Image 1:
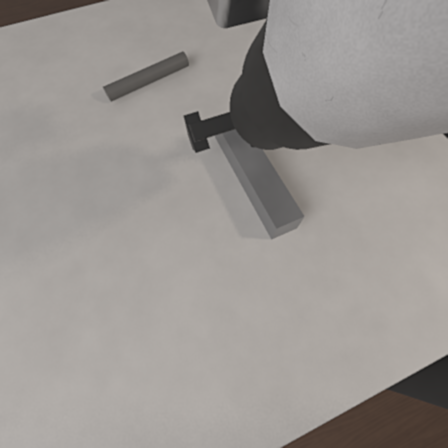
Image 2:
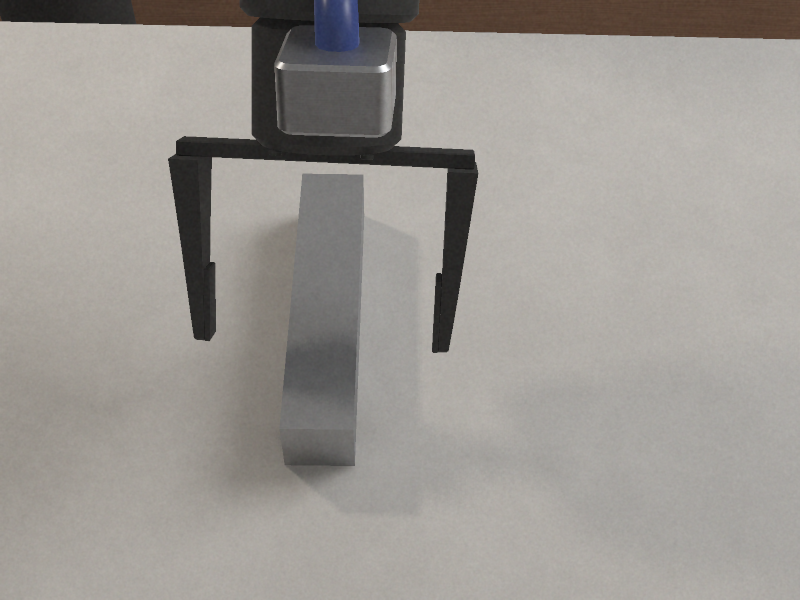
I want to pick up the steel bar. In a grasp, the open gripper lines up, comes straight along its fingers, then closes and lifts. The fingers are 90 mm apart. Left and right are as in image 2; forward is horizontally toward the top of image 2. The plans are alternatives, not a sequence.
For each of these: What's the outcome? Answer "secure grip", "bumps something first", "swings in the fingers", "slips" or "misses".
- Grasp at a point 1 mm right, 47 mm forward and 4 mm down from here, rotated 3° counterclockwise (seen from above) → misses
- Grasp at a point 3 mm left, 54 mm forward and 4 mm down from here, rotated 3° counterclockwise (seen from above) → misses
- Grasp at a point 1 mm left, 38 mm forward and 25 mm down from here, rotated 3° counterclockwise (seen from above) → secure grip
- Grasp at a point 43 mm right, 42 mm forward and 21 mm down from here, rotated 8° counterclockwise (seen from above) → bumps something first
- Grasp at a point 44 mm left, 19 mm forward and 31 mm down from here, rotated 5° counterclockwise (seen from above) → bumps something first
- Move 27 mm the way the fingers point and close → swings in the fingers
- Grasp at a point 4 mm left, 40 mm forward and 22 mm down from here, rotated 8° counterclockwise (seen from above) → secure grip
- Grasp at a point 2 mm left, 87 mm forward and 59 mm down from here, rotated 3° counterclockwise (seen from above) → bumps something first
